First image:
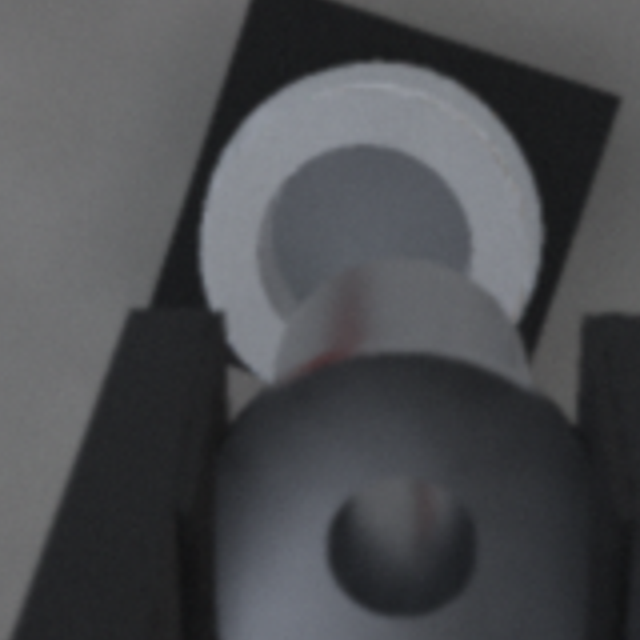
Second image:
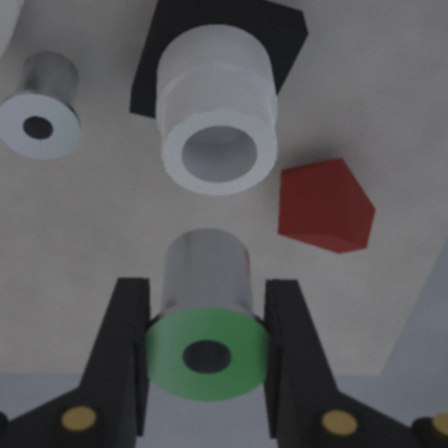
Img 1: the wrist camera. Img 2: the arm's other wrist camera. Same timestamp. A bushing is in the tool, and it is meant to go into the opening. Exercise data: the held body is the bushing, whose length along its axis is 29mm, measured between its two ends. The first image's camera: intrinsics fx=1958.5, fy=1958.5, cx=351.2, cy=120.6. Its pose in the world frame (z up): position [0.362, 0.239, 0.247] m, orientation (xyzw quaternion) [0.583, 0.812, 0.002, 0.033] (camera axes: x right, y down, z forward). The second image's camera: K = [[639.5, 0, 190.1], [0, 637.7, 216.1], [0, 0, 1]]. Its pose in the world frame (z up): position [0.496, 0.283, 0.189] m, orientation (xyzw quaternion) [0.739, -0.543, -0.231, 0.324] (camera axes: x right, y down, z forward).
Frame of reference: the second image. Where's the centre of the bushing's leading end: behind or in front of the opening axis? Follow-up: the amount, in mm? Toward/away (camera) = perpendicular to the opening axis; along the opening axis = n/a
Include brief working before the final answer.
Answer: Leading end at x=207, y=262, opening at x=219, y=155
Gap along the axis ≈ 42.9 mm
Pushed straight in, it lands at x=202, y=141
Its miss has a component of 14.5 px toward the viewer
Scale that way ≈ 2.71 px/mm
Offset = 14.5 / 2.71 = 5.4 mm
So: in front, 5.4 mm
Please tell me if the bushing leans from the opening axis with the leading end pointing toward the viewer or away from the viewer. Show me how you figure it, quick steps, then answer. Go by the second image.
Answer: Leading end at x=207, y=262
20 mm back along its center line: x=207, y=324
If it were straight, that would be at x=209, y=336
The difference has a component of 10.8 px toward the viewer
At about 2.66 px/mm, that's 10.8 / 2.66 = 4.1 mm
Its tail end leans asin(4.1 / 20) = 12° that way, so its leading end points away from the viewer
So: away
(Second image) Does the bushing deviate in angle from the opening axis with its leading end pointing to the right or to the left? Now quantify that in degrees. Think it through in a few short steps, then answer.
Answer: Leading end at x=207, y=262
20 mm back along its center line: x=207, y=324
If it were straight, that would be at x=209, y=336
The difference has a component of 1.9 px to the left
At about 4.83 px/mm, that's 1.9 / 4.83 = 0.4 mm
Its tail end leans asin(0.4 / 20) = 1° that way, so its leading end points to the right
So: right, 1 degree
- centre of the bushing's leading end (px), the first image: x=400, y=379
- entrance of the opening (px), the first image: x=364, y=252
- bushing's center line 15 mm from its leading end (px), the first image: x=401, y=458
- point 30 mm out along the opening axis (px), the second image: x=224, y=234
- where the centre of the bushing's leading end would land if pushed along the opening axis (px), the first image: x=411, y=304
